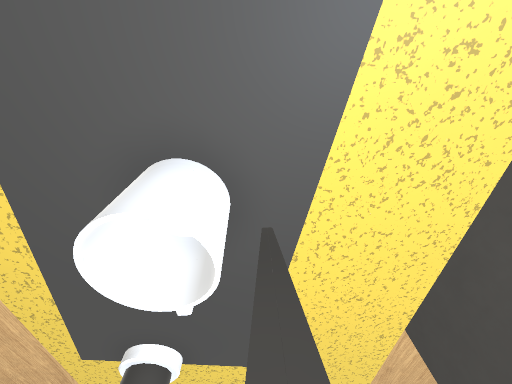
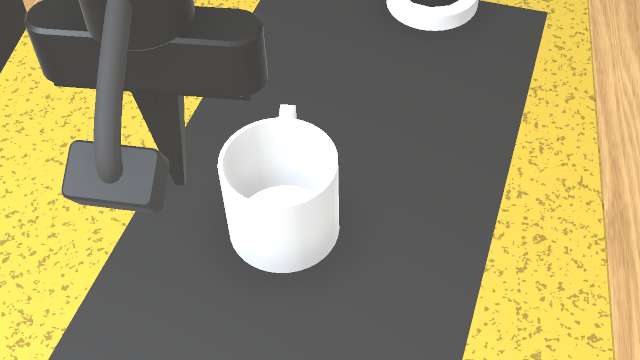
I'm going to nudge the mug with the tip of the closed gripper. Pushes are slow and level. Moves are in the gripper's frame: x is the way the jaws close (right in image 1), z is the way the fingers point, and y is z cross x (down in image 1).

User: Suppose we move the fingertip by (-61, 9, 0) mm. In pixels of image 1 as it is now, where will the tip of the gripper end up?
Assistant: (183, 241)

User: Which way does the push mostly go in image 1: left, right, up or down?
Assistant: left

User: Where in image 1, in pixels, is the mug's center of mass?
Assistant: (175, 228)

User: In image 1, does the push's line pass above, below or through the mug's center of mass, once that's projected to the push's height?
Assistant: Through it

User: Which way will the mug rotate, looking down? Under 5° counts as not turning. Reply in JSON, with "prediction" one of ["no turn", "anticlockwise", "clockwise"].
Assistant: {"prediction": "no turn"}

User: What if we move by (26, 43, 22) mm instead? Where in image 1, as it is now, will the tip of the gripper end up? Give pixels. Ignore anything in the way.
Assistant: (293, 250)

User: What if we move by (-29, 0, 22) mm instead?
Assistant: (229, 212)

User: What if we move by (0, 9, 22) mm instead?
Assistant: (264, 220)

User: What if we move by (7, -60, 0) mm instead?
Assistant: (280, 146)

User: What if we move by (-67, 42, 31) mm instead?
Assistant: (191, 246)

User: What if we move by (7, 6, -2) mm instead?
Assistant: (277, 236)

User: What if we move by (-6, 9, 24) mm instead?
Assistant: (257, 219)

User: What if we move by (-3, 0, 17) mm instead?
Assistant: (261, 215)
